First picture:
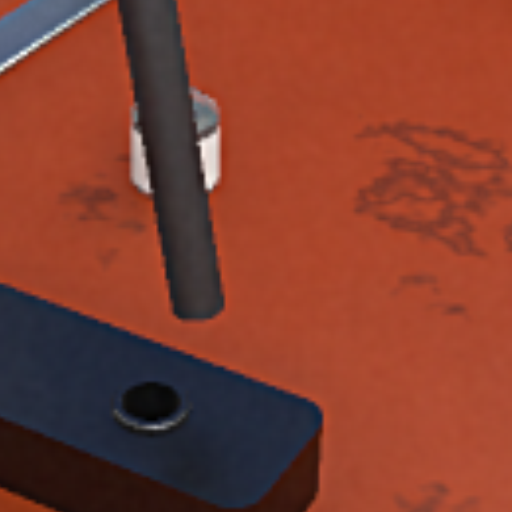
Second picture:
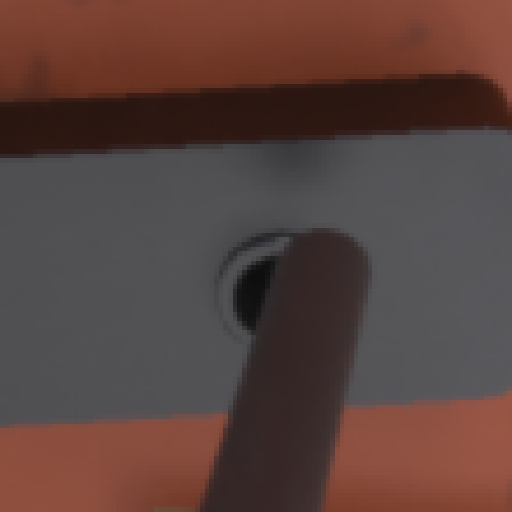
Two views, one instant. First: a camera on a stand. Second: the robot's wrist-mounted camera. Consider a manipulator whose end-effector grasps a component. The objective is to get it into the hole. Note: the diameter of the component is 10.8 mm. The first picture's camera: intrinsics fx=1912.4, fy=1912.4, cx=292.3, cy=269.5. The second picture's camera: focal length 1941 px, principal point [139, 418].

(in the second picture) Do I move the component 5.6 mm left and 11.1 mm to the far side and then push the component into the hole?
Not yet. Swing the component's back end 11 degrees right and 2 degrees to the far side, pivoting on its tip. Then make that move, and push it straight in.
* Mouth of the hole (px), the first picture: [150, 401]
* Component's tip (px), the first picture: [198, 307]
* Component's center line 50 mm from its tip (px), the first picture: [160, 83]
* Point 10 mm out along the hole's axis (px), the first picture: [150, 363]
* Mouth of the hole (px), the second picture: [280, 298]
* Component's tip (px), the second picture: [323, 272]
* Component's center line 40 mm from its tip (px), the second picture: [278, 445]
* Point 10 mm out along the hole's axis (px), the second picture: [285, 334]
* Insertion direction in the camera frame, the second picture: [0.00, -0.49, 0.87]
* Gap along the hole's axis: 18.2 mm
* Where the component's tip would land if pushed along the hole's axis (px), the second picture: [311, 209]
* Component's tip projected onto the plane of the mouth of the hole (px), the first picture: [197, 376]
